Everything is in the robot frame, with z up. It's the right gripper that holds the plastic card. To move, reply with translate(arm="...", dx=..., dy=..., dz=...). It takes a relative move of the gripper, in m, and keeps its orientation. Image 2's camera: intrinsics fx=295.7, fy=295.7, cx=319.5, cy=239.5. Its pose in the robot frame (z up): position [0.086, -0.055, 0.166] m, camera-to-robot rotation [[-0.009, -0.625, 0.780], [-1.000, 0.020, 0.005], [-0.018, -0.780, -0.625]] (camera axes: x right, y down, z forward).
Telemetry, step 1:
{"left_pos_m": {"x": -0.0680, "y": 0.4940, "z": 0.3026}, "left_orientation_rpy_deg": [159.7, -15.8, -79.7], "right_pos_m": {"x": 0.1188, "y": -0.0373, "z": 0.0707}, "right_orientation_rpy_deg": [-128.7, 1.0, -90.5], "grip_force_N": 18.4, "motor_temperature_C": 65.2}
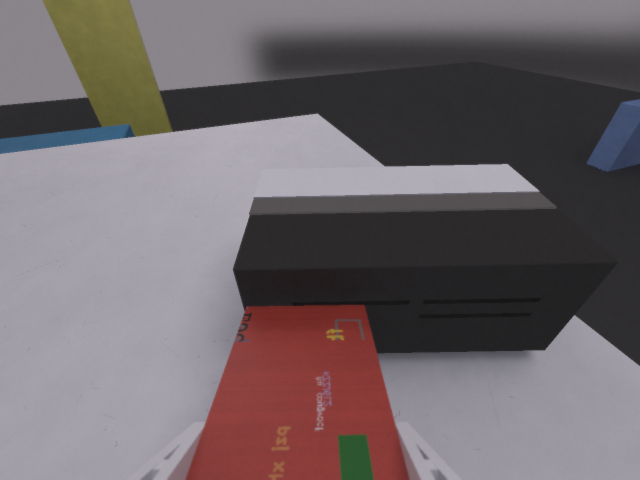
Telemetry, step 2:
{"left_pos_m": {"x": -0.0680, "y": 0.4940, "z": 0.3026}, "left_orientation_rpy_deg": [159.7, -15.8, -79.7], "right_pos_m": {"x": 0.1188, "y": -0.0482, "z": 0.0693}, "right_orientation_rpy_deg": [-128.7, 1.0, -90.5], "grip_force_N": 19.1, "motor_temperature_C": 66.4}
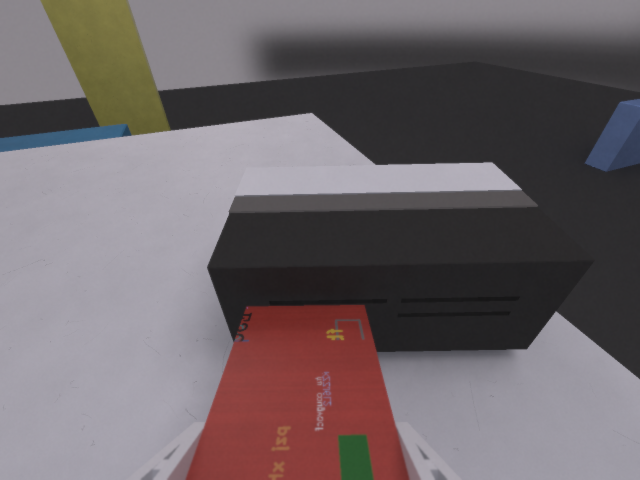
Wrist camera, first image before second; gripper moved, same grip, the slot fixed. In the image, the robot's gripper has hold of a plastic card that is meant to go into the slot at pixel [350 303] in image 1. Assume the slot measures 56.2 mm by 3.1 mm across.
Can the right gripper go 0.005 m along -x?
translate(arm="right", dx=-0.0050, dy=0.0000, dz=0.0000)
